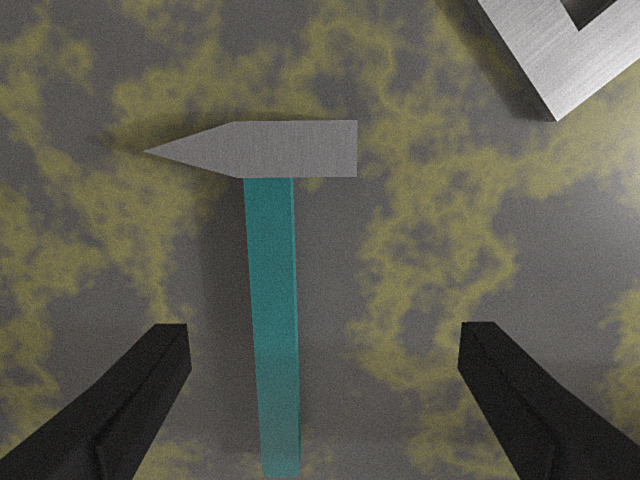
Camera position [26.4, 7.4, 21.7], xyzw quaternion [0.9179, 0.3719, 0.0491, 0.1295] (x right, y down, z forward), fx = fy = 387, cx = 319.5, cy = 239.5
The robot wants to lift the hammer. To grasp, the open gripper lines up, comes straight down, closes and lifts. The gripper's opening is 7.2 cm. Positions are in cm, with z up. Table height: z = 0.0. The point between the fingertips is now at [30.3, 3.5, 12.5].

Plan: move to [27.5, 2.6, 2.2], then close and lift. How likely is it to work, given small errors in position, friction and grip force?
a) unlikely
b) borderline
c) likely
a

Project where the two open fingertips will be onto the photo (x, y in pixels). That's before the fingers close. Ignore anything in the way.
[201, 216] and [341, 215]

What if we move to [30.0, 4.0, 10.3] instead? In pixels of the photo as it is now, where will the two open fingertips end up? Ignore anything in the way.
[213, 292] and [438, 290]

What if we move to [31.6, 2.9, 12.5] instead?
[212, 387] and [473, 386]

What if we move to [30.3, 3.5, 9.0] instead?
[222, 292] and [425, 291]

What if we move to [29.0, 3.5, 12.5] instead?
[151, 316] and [426, 314]

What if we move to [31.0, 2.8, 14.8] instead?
[159, 444] and [490, 443]

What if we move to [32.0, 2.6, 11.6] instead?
[225, 382] and [462, 381]
